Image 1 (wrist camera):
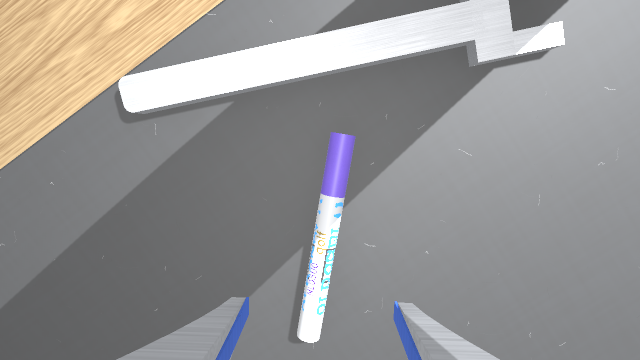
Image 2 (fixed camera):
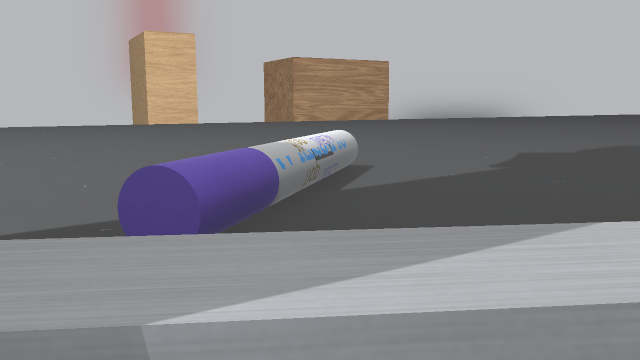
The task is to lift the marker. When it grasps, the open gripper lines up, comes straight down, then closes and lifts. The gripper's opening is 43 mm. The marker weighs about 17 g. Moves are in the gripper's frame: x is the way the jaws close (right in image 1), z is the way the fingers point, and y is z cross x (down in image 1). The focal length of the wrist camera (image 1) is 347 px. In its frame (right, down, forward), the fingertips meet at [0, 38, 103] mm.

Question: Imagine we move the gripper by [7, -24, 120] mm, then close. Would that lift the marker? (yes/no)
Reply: no
